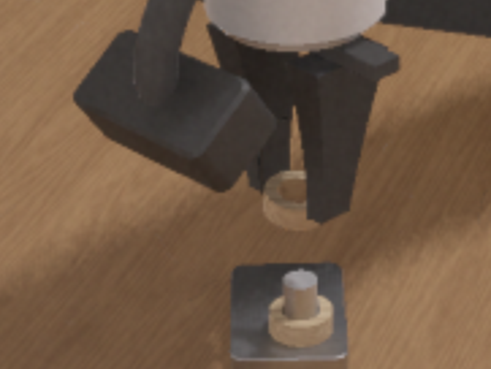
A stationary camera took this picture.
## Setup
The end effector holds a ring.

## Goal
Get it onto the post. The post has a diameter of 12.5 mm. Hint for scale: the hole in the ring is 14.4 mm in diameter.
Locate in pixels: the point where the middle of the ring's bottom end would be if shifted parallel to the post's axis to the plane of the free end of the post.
(296, 280)
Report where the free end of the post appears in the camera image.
(300, 279)
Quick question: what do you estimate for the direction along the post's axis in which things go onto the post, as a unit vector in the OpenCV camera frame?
[0.02, 0.81, 0.58]
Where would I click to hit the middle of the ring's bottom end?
(295, 210)
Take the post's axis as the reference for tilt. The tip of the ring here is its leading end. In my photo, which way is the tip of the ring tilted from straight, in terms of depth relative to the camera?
Away from the camera
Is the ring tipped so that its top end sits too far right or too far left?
right
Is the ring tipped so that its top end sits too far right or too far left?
right
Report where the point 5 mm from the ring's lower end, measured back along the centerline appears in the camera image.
(296, 199)
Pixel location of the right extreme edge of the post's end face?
(317, 279)
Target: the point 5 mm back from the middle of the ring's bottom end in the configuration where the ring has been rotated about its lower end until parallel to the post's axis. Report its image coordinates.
(295, 198)
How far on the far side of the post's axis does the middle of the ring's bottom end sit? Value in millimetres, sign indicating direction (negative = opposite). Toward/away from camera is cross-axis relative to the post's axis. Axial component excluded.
-1
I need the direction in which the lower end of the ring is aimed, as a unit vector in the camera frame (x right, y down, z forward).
[-0.07, 0.73, 0.68]
